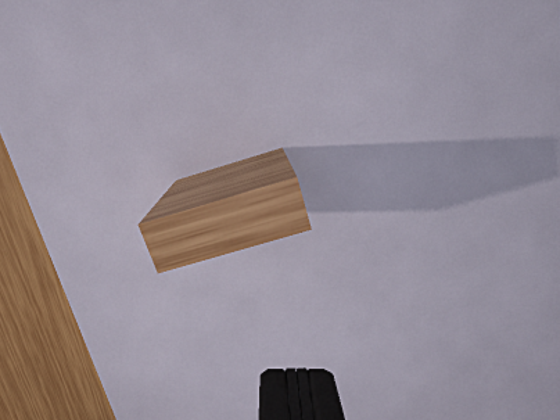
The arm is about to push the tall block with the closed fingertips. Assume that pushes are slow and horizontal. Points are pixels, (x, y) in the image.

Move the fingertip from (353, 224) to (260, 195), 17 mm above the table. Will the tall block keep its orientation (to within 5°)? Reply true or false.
false
